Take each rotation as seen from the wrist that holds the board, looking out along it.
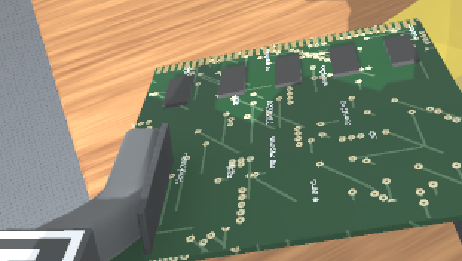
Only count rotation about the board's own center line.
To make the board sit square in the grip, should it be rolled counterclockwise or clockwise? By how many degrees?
clockwise, 11°
